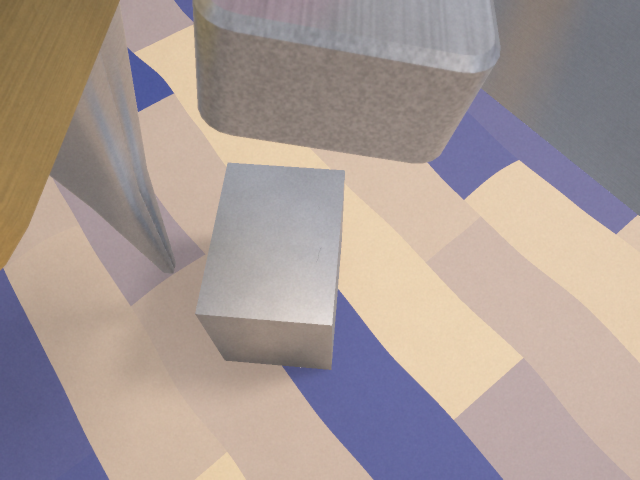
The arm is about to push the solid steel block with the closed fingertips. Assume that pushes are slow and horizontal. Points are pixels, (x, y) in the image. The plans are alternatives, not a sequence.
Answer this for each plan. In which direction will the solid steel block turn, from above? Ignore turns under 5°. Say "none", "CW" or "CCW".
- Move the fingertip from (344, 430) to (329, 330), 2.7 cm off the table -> CCW
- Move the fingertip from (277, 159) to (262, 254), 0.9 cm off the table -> CCW
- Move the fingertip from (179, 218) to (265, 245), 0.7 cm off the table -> CW
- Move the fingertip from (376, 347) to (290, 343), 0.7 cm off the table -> CW
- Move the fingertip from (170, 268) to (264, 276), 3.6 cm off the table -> CCW
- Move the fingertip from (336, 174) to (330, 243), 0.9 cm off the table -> CW
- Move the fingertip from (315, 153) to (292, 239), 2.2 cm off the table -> none
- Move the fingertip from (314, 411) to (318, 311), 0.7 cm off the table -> CCW
